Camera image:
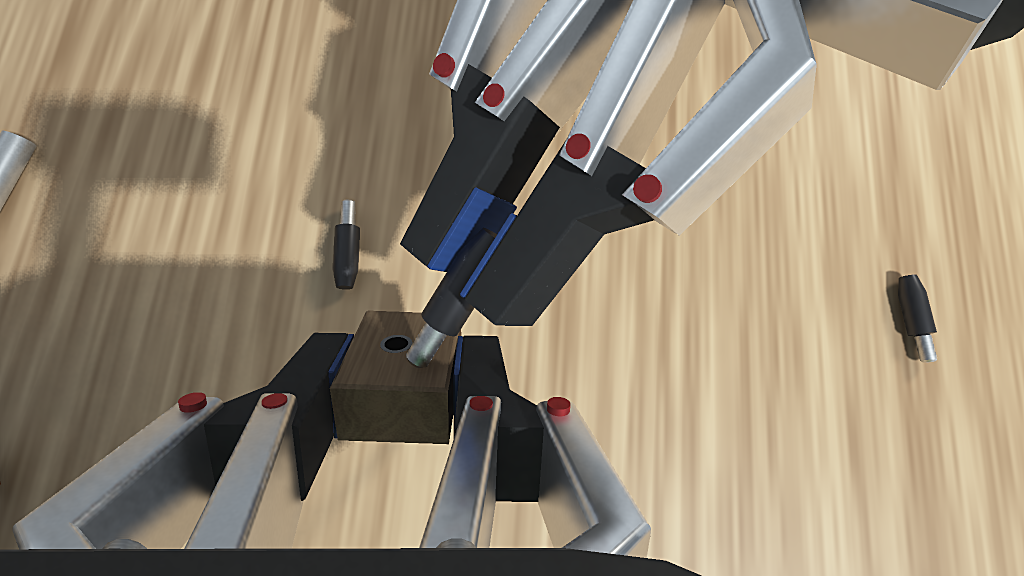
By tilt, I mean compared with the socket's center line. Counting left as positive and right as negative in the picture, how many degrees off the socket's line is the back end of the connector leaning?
-32°
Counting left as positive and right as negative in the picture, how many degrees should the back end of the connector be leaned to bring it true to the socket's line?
32°
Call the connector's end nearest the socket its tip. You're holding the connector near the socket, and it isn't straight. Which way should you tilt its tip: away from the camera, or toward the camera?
away
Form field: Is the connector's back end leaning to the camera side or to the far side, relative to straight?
The back end leans 7° to the far side.
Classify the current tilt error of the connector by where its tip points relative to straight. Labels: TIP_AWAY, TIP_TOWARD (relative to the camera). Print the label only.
TIP_TOWARD
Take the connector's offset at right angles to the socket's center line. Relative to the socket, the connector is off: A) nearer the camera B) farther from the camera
A
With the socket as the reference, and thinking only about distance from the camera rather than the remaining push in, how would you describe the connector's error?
Closer to the camera than the target
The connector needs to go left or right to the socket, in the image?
Left
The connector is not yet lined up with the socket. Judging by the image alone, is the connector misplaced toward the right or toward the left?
Toward the right
